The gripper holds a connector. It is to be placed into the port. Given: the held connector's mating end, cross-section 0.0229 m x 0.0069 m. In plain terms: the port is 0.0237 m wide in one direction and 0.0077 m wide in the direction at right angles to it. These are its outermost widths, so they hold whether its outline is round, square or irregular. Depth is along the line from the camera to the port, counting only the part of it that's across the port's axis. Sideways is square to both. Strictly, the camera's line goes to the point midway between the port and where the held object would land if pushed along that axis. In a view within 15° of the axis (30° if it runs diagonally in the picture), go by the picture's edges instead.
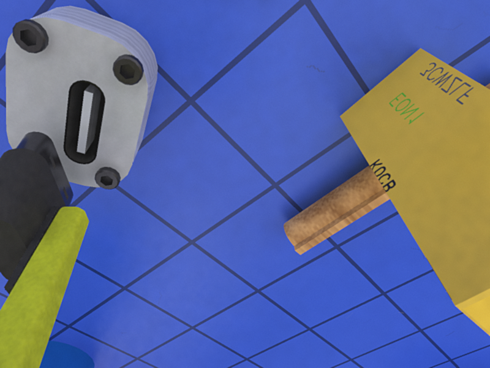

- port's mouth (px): [83, 125]
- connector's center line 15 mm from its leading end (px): [31, 207]
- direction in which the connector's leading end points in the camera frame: [-0.14, -0.62, 0.77]
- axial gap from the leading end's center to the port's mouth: 5.3 mm
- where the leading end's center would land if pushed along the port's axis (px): [58, 158]
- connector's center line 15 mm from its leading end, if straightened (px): [22, 205]
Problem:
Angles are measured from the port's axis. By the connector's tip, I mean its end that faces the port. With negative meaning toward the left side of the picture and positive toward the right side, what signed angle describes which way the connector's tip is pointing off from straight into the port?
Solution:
-7°
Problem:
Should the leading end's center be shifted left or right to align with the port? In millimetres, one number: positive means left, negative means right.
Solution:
-0.1
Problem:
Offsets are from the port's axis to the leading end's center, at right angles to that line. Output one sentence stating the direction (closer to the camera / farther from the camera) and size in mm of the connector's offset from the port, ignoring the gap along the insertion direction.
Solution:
The connector is 13.8 mm farther from the camera.
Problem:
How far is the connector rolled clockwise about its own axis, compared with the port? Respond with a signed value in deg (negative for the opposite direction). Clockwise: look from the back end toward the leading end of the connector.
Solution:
-21
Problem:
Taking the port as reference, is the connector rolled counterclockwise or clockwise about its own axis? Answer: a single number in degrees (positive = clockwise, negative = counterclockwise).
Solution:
-21
